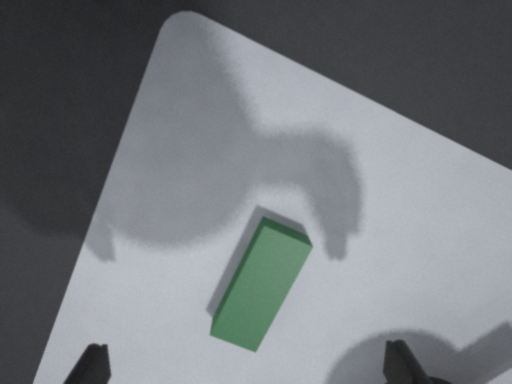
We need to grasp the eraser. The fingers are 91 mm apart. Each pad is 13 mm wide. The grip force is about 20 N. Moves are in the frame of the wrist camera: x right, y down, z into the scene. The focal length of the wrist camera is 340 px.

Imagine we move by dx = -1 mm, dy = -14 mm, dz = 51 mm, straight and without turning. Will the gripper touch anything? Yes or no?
Yes
